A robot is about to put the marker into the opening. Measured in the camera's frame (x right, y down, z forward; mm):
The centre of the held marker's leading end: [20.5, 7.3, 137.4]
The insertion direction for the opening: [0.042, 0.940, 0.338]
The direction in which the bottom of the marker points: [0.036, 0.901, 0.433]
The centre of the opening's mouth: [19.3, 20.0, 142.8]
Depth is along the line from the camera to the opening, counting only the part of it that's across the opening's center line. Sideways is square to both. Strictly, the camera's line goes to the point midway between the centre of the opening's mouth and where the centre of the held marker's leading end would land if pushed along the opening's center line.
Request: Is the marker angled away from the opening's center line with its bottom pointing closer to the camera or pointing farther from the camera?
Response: farther
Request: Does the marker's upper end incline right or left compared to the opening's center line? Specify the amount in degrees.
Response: 1.1° right
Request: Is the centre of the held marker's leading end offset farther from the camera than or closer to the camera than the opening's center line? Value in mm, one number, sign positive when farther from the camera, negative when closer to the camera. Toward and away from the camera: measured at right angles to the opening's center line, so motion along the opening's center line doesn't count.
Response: -1
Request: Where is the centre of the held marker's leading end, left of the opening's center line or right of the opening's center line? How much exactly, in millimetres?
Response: 2 mm right
